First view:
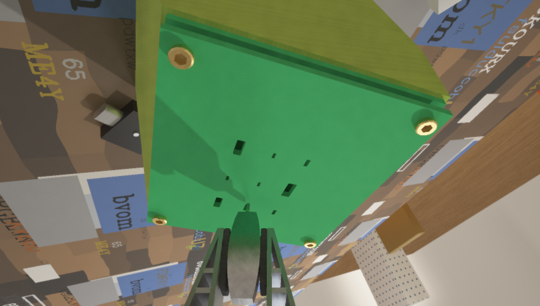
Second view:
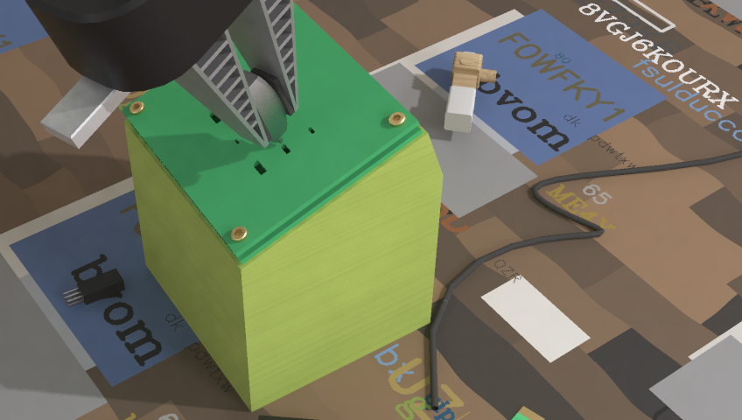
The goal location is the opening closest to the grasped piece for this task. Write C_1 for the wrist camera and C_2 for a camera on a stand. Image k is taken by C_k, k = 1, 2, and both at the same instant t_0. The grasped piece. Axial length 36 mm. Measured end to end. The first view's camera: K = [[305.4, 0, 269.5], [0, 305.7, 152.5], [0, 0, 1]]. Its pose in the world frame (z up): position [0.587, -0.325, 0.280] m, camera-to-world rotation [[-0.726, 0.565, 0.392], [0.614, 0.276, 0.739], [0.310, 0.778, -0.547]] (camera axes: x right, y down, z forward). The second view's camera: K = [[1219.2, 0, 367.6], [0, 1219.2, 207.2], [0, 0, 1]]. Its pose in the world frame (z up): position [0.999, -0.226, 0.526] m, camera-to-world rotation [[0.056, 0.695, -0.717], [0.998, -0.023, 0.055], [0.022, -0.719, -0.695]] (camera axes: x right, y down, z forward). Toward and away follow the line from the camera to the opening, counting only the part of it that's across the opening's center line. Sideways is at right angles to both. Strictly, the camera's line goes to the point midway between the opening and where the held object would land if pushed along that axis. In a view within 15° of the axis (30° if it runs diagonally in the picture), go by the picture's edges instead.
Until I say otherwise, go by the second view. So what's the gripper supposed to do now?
Turn the grasped piece 19° clockwise, as seen from its tail end. Move the grasped piece 1.0 mm right and 3.8 mm to the near side. Then slide it straight in.
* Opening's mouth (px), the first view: (246, 207)
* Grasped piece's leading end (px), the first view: (248, 205)
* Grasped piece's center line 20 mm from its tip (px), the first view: (245, 253)
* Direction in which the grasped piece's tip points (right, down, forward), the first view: [0.01, -0.75, 0.66]
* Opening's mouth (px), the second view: (285, 148)
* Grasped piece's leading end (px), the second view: (278, 141)
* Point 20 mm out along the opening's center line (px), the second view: (268, 115)
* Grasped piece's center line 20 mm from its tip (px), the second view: (261, 108)
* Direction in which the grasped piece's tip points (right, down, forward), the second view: [0.26, 0.55, 0.79]
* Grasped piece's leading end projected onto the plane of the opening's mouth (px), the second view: (279, 143)
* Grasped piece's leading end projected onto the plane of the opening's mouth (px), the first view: (248, 202)
